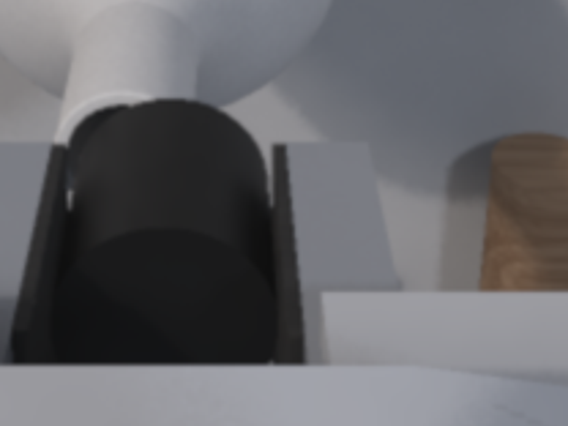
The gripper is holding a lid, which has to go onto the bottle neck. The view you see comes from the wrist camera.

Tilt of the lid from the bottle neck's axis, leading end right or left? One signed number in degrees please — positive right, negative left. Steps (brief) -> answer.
Leading end at (171, 183)
20 mm back along its center line: (164, 326)
If it were straight, that would be at (163, 328)
The difference has a component of 0.3 px right
At about 12.81 px/mm, that's 0.3 / 12.81 = 0.0 mm
Its rear end leans asin(0.0 / 20) = 0° that way
Answer: 0
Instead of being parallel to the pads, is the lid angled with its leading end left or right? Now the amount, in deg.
0°
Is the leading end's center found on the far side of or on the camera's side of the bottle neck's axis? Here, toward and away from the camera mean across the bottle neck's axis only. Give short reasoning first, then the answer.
Leading end at (171, 183), bottle neck at (123, 155)
Gap along the axis ≈ 1.2 mm
Pushed straight on, it lands at (172, 175)
Its miss has a component of 16.5 px away from the camera
Scale that way ≈ 9.43 px/mm
Offset = 16.5 / 9.43 = 1.7 mm
Answer: Far side
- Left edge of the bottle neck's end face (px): (53, 149)
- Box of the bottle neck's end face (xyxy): [53, 93, 193, 215]
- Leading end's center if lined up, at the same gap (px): (122, 162)
